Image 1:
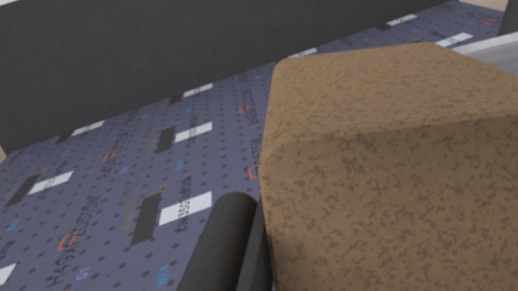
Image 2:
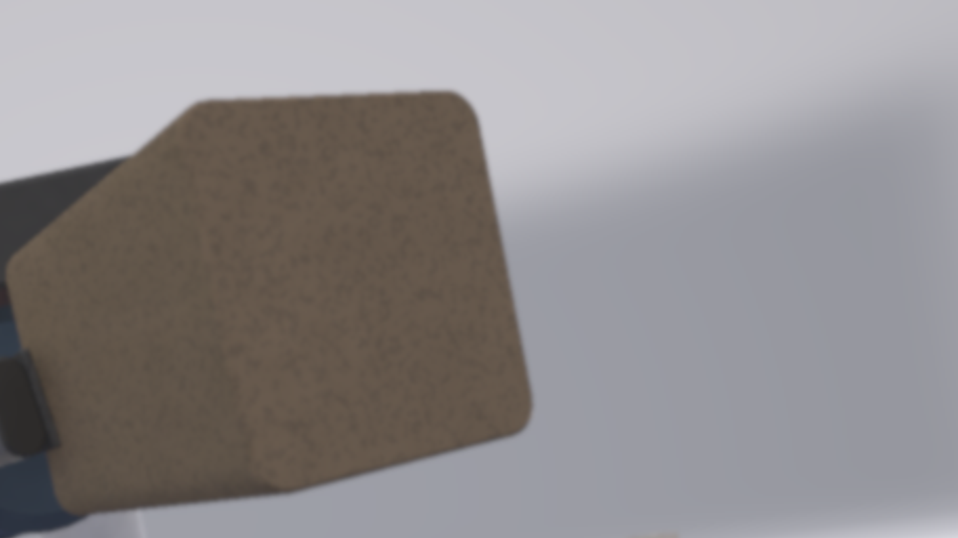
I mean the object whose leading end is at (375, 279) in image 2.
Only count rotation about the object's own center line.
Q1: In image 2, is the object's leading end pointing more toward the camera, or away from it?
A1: toward
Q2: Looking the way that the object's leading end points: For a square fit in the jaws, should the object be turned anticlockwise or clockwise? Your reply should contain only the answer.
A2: clockwise
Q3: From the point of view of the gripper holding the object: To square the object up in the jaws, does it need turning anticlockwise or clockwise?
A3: clockwise
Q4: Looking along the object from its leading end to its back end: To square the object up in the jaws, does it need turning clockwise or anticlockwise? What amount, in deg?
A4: anticlockwise, 6°
